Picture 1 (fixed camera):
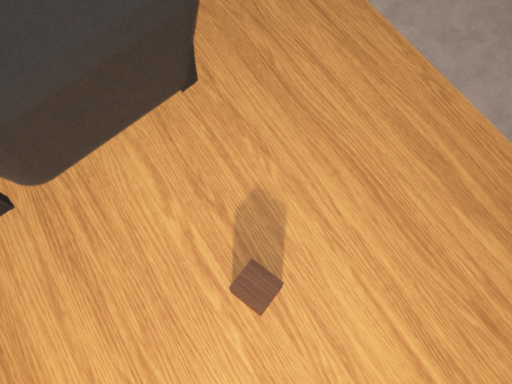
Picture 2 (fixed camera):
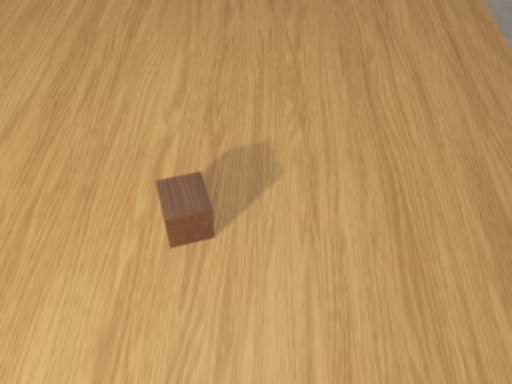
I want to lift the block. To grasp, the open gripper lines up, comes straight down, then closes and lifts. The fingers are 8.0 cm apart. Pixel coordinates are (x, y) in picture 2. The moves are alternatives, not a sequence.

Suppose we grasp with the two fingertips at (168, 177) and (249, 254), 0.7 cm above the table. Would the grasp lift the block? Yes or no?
No

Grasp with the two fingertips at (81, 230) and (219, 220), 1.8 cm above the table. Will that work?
No

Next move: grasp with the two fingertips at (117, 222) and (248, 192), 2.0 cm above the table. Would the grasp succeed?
Yes.

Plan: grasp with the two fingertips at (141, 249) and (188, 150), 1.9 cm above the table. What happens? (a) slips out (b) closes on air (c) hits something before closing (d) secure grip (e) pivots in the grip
a

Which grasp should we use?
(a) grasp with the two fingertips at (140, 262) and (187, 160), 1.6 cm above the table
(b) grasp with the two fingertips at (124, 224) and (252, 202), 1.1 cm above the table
(b)

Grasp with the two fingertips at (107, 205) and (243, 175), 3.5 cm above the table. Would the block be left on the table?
Yes.
